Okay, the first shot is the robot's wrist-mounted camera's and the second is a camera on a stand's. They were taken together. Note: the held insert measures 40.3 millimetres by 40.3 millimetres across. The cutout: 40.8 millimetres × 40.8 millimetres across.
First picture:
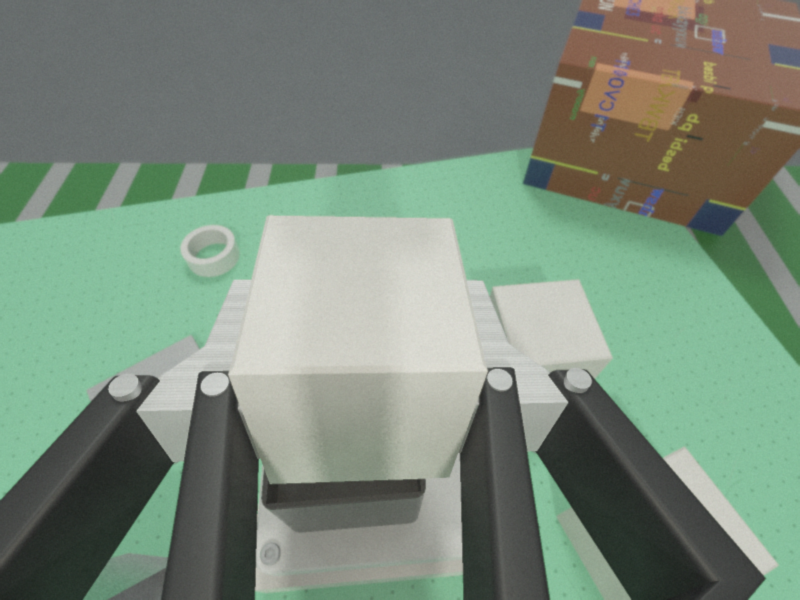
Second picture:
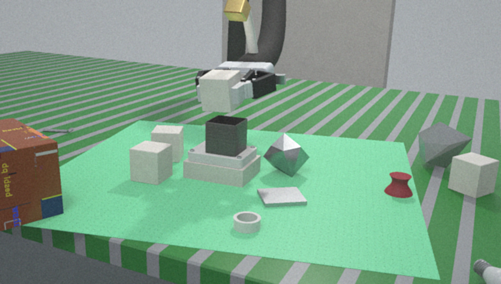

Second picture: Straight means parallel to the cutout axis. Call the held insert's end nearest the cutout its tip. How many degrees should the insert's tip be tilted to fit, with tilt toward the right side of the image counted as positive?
-7°
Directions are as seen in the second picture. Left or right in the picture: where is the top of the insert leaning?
Left
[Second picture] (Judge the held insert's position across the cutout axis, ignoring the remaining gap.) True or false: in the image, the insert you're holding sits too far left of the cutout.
True
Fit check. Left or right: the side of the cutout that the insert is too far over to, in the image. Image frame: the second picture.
Left
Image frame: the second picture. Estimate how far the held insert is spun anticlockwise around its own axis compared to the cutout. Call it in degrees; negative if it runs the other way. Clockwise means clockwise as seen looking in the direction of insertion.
-1
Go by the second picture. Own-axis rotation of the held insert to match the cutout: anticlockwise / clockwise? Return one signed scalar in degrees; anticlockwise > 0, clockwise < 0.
1
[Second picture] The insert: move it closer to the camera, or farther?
Closer
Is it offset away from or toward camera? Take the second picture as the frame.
Away
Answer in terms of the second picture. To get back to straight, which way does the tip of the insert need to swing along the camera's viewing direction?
Toward the camera
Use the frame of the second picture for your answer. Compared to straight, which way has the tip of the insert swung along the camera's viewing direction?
Away from the camera
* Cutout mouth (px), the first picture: (343, 422)
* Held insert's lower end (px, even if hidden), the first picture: (361, 403)
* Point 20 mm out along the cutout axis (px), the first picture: (336, 394)
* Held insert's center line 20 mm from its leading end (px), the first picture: (361, 357)
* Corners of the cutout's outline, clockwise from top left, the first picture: (278, 363), (407, 355), (421, 491), (265, 503)
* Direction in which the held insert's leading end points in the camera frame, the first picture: [-0.06, 0.69, 0.72]
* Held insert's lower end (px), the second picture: (223, 107)
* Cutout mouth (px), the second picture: (226, 120)
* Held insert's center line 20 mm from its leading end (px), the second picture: (221, 92)
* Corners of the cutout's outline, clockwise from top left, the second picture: (205, 121), (218, 115), (246, 118), (235, 125)
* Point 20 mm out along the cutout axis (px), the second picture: (226, 105)
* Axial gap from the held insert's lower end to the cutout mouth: 16.8 mm
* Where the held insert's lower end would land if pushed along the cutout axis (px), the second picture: (223, 119)
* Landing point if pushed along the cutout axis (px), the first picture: (364, 425)
